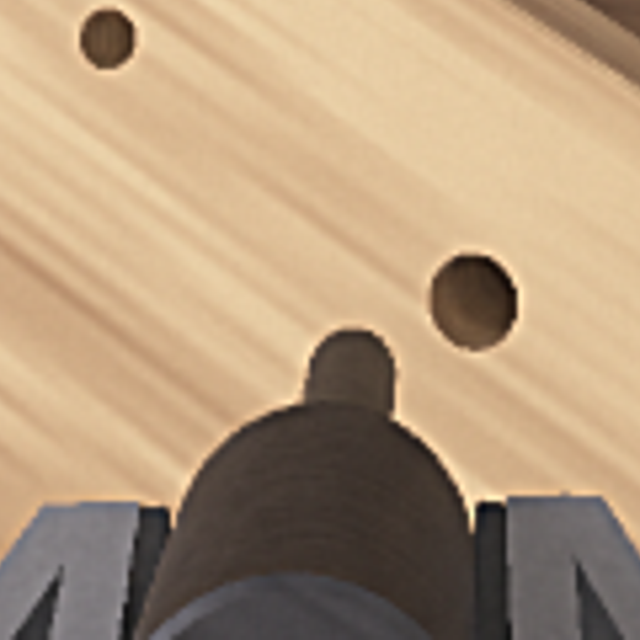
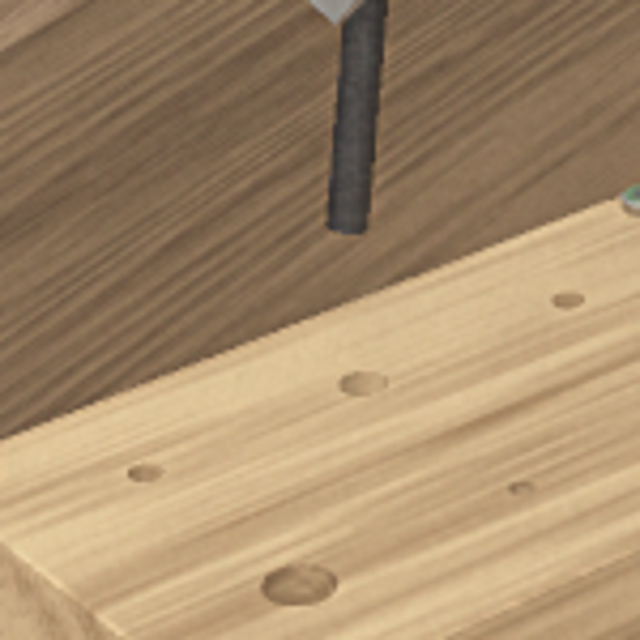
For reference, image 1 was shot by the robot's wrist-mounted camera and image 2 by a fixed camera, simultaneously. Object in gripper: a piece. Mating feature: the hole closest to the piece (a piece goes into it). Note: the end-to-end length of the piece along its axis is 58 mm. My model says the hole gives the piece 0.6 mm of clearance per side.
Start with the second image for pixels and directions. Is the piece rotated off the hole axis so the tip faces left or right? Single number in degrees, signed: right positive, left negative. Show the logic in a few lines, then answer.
Tip at (346, 227)
20 mm back along its center line: (359, 81)
If it were straight, that would be at (339, 91)
The difference has a component of 20.9 px right
At about 7.63 px/mm, that's 20.9 / 7.63 = 2.7 mm
Its tail end leans asin(2.7 / 20) = 8° that way, so its tip points left
Answer: -8

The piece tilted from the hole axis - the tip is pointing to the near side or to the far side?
Near side

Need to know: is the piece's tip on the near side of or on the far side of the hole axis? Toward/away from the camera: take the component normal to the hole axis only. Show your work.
The second image: tip at (346, 227), hole at (363, 383)
The first image: tip at (351, 373), hole at (473, 301)
Let g be the gap along the axis, d the offset away from the second image's camera, and s the offset to the right in the second image
s ≈ -1.0 mm
In the second image it looks 20.5 mm out along the axis: 0.87 g + 0.5 d = 20.5
In the first image it looks 8.8 mm out along the axis: 0.28 g - 0.92 d + 0.27 s = 8.8
Solving: g = 24.9 mm, d = -2.3 mm
Answer: Near side
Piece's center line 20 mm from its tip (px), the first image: (336, 474)
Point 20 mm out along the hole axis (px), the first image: (408, 358)
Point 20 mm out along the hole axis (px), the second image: (355, 252)
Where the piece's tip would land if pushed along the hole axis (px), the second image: (356, 392)
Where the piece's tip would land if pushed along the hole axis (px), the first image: (440, 300)
